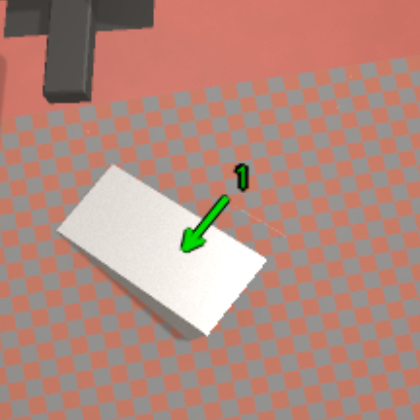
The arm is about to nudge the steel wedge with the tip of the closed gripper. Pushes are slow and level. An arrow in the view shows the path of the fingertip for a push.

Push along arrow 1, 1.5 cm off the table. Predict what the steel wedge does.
It slides along with almost no turn.
